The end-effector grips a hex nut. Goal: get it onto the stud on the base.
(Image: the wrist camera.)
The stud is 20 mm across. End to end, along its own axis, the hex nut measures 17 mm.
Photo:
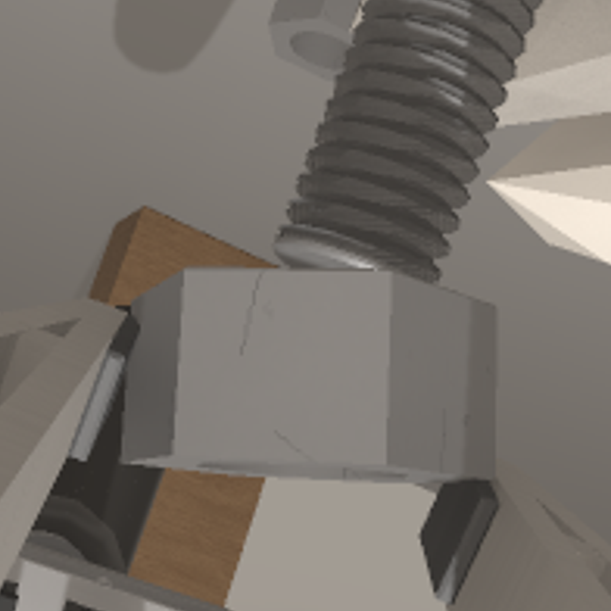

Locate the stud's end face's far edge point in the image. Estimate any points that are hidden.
[343, 291]
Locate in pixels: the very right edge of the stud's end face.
[423, 307]
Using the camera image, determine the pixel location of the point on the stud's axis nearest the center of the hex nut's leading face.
[328, 333]
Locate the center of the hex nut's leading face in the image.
[308, 301]
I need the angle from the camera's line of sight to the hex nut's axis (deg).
79°
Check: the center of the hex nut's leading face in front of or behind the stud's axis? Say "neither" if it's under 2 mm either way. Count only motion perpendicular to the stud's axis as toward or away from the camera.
In front
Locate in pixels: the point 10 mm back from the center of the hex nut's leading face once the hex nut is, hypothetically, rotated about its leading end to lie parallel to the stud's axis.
[273, 394]
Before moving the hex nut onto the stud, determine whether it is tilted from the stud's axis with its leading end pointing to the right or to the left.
Left
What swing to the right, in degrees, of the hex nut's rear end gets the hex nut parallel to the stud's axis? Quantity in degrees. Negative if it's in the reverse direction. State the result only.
-18
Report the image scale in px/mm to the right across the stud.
8.7
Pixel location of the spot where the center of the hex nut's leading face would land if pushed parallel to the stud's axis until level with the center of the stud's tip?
[331, 240]
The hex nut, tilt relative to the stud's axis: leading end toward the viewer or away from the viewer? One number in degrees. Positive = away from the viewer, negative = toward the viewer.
2
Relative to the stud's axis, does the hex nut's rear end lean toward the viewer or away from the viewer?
Toward
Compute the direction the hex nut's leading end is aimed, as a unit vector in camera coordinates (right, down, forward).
[0.06, -0.98, 0.19]
